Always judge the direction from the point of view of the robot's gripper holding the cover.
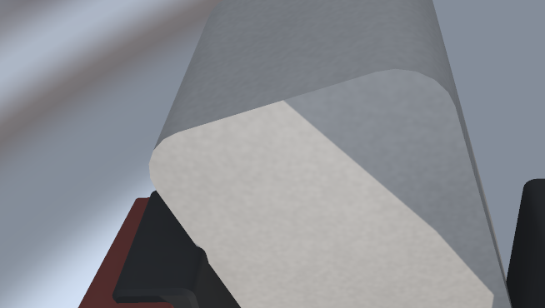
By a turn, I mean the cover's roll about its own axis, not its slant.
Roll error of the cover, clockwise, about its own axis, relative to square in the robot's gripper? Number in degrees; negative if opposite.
-17
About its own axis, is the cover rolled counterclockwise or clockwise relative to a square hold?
Counterclockwise
